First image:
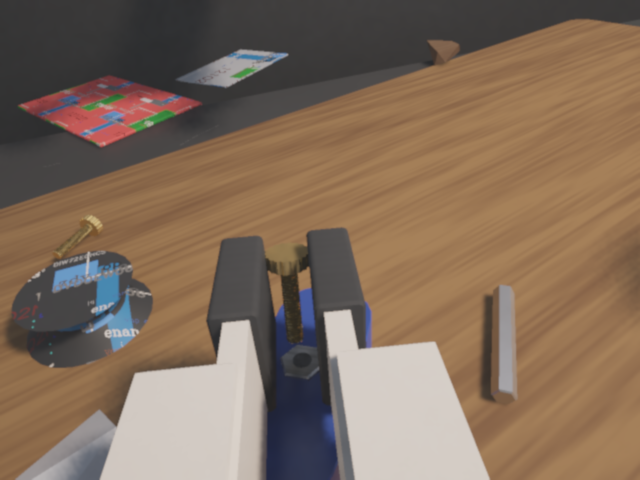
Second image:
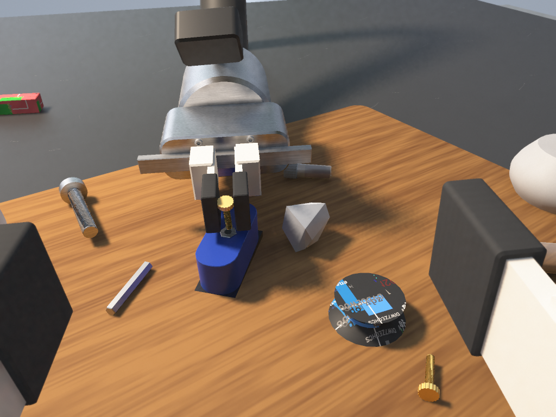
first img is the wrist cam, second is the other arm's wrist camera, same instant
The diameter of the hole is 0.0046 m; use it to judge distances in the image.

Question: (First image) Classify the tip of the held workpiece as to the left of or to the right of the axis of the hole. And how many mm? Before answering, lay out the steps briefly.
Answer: Tip at (295, 338), hole at (302, 360)
Gap along the axis ≈ 5.2 mm
Pushed straight in, it lands at (297, 354)
Its miss has a component of 4.0 px left
Scale that way ≈ 4.25 px/mm
Offset = 4.0 / 4.25 = 0.9 mm
Final answer: 0.9 mm left
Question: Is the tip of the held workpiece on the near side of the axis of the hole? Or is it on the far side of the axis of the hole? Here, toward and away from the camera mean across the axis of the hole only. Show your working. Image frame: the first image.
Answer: The first image: tip at (295, 338), hole at (302, 360)
The second image: tip at (229, 227), hole at (228, 231)
Let g be the gap along the axis, d the offset away from the first image's camera, and s the offset to the right in the first image
s ≈ -0.9 mm
In the first image it looks 4.9 mm out along the axis: 0.67 g + 0.75 d = 4.9
In the second image it looks 2.6 mm out along the axis: 0.76 g - 0.65 d + 0.01 s = 2.6
Solving: g = 5.1 mm, d = 2.0 mm
Final answer: Far side
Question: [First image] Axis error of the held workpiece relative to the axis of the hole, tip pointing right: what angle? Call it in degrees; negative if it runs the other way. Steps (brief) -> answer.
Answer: Tip at (295, 338)
20 mm back along its center line: (287, 261)
If it were straight, that would be at (286, 270)
The difference has a component of 2.7 px right
At about 4.77 px/mm, that's 2.7 / 4.77 = 0.6 mm
Its rear end leans asin(0.6 / 20) = 2° that way, so its tip points left
Final answer: -2
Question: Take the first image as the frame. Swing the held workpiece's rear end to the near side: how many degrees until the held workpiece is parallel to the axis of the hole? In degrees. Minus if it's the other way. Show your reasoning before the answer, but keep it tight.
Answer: If it were straight, the held workpiece would be seen about 44° from end-on
It's seen about 54° from end-on
Its rear end leans 54 - 44 = 10° to the far side, so its tip points to the near side
Final answer: 10
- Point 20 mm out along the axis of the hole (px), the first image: (293, 294)
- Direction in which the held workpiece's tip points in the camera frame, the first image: [0.06, 0.91, 0.41]
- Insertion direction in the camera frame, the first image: [0.06, 0.83, 0.55]
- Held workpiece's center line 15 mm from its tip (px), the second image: (226, 210)
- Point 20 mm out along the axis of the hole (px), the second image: (225, 205)
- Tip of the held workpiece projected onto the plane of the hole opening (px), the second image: (229, 233)
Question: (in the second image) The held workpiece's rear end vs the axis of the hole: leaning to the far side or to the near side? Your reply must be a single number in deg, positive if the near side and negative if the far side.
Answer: 9
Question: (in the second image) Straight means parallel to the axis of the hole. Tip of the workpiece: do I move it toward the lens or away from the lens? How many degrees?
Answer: Toward the lens, 9°
